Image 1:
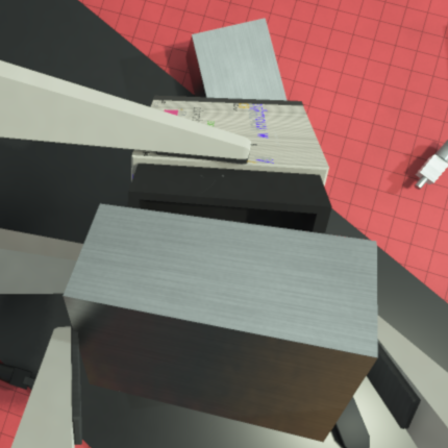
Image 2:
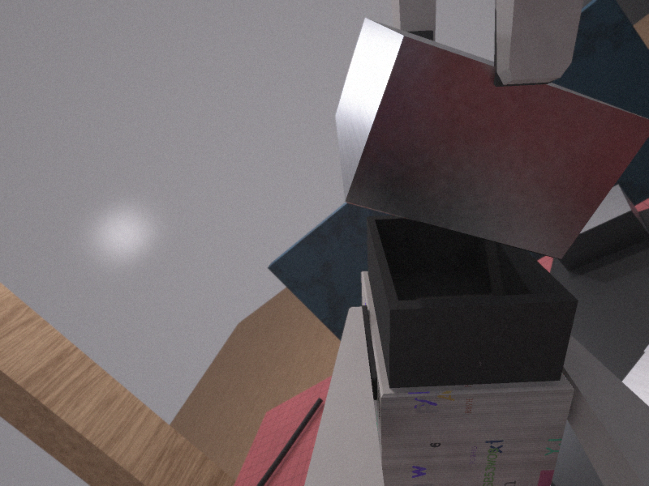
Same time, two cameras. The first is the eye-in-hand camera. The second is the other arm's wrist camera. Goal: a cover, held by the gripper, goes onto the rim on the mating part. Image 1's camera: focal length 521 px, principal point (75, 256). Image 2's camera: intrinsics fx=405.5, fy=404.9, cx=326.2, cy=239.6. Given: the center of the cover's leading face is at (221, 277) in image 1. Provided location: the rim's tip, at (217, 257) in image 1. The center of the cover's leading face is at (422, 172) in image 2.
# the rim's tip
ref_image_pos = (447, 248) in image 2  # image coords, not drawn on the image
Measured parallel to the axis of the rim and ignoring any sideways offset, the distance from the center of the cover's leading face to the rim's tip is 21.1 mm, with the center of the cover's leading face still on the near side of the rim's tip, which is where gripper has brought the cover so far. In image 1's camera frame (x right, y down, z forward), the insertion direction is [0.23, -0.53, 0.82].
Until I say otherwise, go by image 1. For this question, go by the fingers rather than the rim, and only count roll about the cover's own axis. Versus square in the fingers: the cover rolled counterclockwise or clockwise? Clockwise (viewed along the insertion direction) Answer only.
counterclockwise
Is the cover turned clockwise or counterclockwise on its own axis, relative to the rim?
counterclockwise
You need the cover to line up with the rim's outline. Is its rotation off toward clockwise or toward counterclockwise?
It's off toward counterclockwise.
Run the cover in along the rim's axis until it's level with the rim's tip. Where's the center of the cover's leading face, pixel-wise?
(221, 236)
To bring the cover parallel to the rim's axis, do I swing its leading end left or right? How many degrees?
left, 8°
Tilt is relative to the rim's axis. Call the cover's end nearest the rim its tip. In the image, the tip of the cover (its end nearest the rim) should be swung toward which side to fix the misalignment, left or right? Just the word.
left
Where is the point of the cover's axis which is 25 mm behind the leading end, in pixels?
(203, 364)
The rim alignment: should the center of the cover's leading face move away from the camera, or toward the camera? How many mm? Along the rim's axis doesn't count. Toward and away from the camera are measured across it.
away, 7.3 mm
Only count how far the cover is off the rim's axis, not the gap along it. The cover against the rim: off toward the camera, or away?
toward the camera
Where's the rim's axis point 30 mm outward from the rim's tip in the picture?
(216, 321)
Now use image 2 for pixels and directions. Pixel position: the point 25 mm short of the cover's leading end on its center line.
(469, 68)
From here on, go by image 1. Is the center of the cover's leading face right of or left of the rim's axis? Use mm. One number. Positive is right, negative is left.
0.9
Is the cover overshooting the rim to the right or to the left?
right
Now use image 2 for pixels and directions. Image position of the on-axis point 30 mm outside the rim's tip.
(455, 134)
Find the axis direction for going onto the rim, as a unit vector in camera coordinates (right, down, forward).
[0.06, 0.91, 0.41]
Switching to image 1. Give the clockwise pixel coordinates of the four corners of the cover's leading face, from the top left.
(100, 202), (376, 240), (328, 343), (116, 302)
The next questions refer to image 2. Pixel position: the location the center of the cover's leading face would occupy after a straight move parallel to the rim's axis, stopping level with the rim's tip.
(419, 249)
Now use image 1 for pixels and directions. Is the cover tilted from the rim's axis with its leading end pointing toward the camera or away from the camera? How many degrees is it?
toward, 19°
